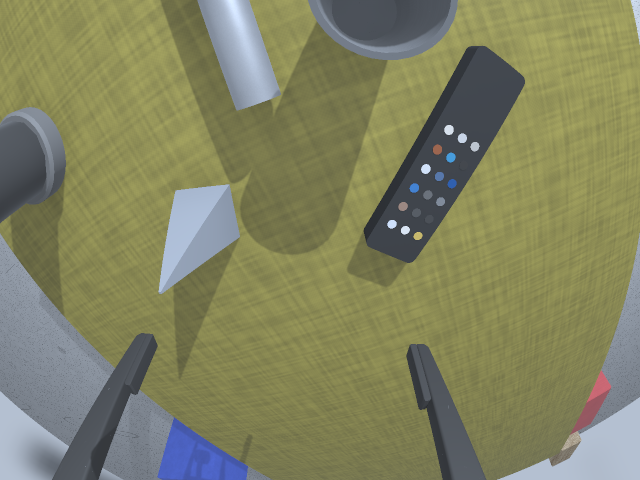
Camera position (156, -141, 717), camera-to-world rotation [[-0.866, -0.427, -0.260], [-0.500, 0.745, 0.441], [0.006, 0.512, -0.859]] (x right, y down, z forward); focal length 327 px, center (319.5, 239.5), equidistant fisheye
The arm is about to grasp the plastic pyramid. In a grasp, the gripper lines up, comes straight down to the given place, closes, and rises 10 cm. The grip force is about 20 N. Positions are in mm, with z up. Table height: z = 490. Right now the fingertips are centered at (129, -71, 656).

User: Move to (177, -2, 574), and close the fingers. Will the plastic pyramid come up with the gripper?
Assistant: Yes
